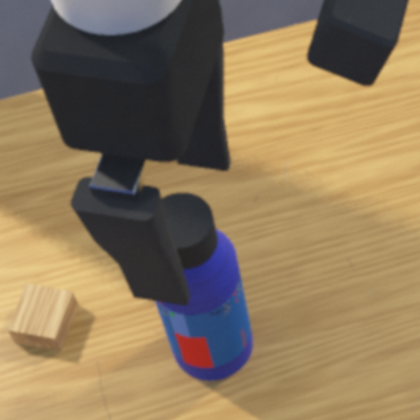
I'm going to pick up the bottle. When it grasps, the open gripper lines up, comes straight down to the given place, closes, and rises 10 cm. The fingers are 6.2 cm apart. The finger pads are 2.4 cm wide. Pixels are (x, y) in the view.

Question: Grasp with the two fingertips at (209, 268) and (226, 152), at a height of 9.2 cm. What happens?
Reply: A finger hits the bottle on the way in.
